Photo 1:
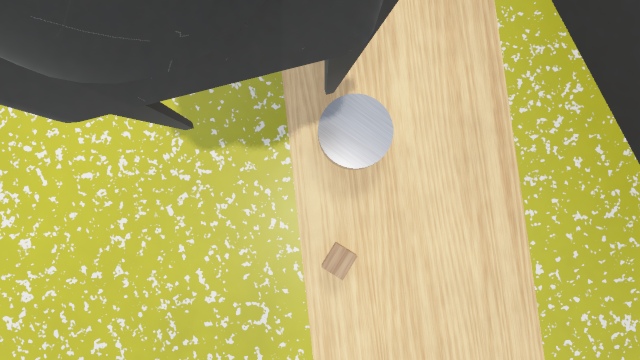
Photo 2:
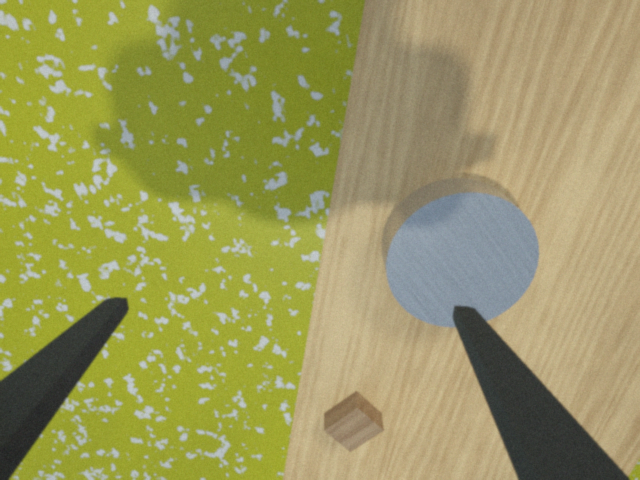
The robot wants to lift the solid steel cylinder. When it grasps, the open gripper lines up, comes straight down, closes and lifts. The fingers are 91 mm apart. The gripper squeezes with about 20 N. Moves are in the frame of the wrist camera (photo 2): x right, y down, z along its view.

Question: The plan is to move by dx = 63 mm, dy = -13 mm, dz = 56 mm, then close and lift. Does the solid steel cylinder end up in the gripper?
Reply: No
